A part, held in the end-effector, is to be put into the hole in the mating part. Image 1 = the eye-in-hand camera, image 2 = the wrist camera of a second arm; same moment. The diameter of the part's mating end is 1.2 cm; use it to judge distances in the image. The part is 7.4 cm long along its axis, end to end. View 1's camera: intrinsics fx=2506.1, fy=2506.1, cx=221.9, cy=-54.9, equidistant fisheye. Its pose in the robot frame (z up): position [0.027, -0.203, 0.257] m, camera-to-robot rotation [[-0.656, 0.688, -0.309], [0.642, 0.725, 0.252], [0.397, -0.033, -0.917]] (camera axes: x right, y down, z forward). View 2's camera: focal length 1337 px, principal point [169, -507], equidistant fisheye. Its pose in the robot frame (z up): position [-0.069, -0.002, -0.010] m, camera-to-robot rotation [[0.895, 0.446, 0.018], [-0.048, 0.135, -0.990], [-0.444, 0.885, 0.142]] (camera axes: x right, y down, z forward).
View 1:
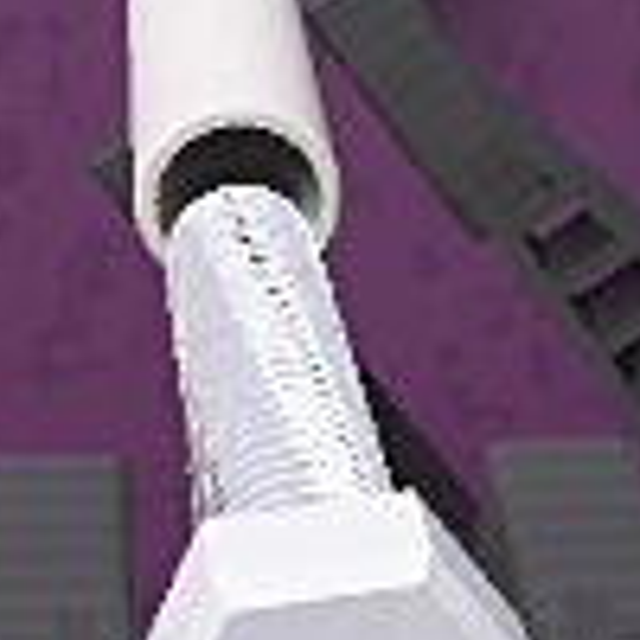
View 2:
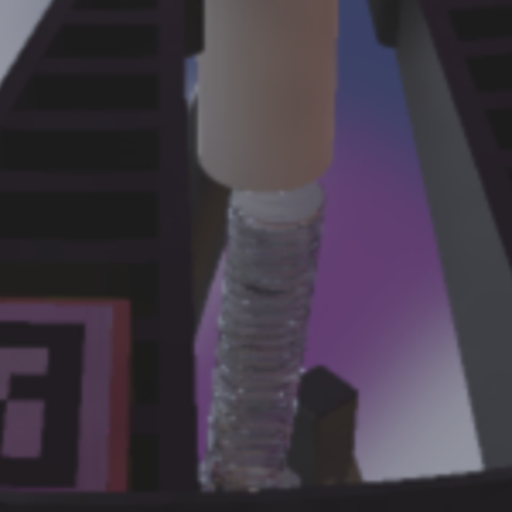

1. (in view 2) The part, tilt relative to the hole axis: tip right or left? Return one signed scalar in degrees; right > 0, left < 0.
4.0
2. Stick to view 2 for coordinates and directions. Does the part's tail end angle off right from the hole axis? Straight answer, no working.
No
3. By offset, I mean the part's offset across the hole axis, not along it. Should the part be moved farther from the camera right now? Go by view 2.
Yes
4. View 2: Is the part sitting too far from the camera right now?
No
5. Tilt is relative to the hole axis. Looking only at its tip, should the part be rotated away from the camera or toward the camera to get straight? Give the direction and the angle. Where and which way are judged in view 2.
Away from the camera, 3.2°
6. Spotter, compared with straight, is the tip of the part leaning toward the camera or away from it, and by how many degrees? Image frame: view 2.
Toward the camera, 3.2°
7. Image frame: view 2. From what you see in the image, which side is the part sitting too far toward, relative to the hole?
The right
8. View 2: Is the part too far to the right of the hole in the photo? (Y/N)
Y
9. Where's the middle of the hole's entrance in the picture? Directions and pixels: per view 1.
[238, 202]
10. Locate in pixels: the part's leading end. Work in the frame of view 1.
[240, 256]
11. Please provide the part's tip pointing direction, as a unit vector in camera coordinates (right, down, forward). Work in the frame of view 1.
[-0.06, -0.21, 0.98]
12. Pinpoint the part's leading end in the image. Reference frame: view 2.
[279, 194]
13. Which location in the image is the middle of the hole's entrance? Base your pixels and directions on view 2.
[265, 156]
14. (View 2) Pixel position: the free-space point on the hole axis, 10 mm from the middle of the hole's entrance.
[265, 217]
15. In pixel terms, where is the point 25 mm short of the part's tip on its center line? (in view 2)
[262, 328]
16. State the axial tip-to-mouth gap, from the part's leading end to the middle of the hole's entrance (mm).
5
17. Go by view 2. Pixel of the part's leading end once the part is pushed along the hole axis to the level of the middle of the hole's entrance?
[279, 164]
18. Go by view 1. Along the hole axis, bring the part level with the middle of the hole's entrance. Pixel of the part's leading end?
[237, 231]
